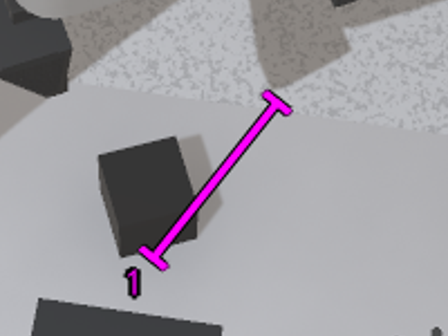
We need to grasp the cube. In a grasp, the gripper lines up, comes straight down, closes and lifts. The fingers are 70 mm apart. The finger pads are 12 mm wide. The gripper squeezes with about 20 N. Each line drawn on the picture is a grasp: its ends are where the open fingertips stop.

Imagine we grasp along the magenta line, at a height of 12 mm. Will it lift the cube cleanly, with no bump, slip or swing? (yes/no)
no
